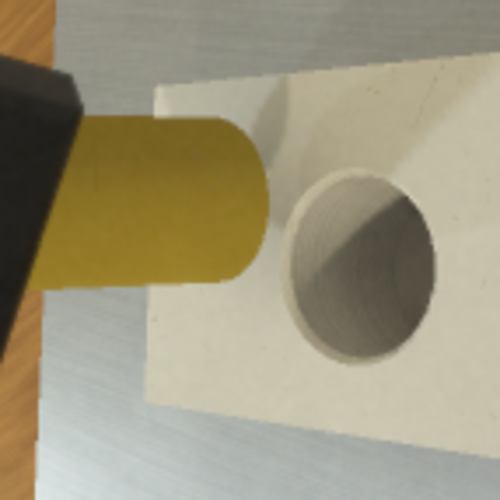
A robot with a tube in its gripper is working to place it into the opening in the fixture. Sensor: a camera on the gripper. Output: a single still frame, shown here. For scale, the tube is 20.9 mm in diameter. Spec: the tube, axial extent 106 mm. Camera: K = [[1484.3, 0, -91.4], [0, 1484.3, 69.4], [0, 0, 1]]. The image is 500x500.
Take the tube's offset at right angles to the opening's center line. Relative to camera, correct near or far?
Near
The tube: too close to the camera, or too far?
Too far
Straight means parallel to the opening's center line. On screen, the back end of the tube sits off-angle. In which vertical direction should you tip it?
Up
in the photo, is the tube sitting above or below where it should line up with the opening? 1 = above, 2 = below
1
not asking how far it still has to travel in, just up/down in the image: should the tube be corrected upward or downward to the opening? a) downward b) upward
a
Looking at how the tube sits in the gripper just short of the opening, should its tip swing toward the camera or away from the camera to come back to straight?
Its tip should swing 5° away from the camera.
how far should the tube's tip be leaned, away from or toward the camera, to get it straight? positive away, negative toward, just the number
+5°
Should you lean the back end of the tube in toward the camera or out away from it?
toward
